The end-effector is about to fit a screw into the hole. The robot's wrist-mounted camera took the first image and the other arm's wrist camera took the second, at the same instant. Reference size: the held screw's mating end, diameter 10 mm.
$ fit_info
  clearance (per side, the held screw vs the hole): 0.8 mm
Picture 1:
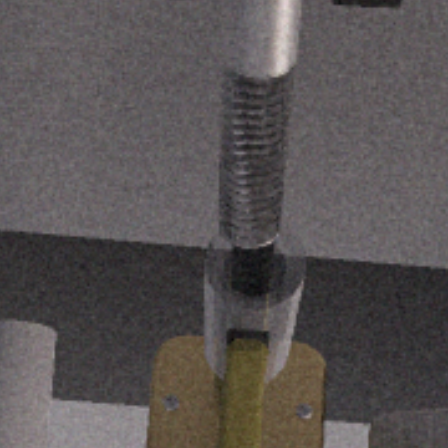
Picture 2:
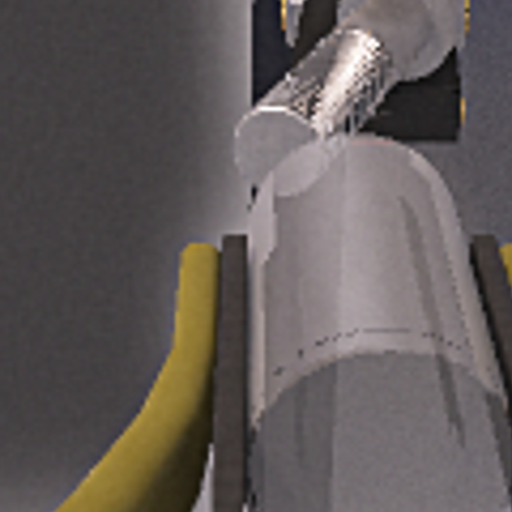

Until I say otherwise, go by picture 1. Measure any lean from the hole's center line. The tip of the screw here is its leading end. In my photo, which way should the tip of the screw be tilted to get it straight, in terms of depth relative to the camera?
Away from the camera
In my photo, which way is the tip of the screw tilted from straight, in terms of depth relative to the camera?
Toward the camera
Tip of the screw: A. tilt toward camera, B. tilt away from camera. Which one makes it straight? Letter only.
B
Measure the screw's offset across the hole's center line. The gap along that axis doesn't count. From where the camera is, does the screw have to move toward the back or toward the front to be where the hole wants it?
back
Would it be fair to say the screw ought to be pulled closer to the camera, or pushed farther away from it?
pushed
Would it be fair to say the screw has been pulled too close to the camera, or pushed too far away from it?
pulled
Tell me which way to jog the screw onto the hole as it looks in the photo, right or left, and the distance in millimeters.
Right, 1.6 millimeters
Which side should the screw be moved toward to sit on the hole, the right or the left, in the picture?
right
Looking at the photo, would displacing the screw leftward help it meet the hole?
No
